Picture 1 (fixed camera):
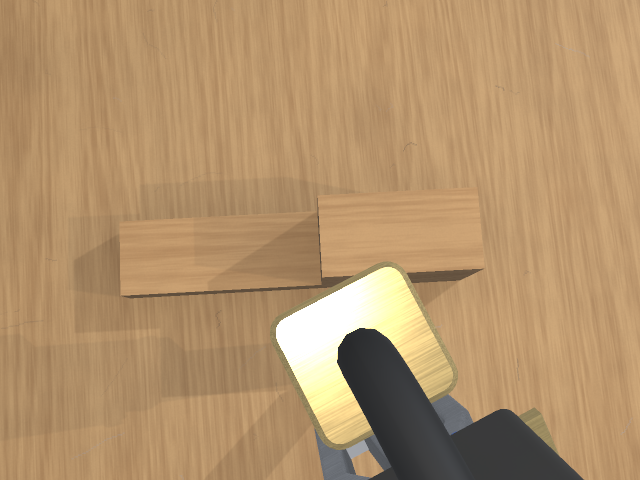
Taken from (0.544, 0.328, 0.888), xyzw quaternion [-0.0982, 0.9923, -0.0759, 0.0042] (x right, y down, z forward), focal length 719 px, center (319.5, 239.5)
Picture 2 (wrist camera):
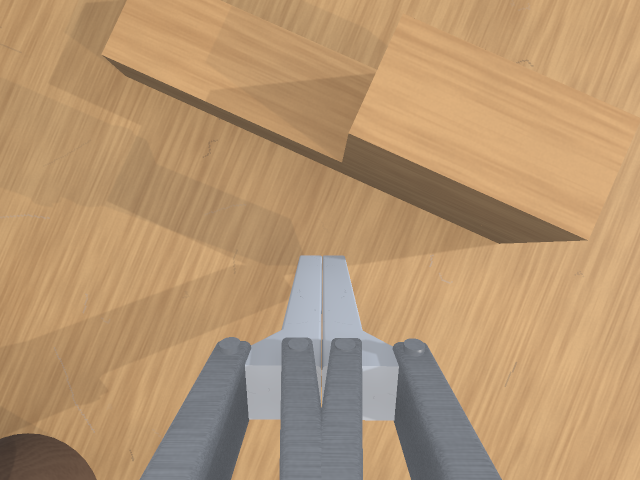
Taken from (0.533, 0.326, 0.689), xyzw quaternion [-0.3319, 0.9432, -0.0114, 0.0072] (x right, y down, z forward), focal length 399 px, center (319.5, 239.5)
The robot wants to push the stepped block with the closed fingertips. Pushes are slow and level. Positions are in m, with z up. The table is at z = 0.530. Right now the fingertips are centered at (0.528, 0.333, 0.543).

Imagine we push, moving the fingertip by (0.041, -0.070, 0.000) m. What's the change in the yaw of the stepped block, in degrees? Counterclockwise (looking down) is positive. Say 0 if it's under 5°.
-31
